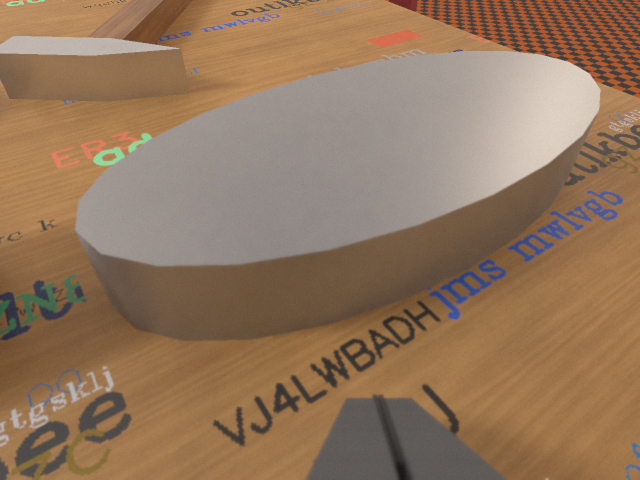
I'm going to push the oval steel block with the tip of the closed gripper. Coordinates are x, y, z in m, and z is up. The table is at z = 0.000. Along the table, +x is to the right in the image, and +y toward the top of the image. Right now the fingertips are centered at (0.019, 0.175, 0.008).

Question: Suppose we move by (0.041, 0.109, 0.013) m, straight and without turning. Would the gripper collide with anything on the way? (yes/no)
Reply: yes
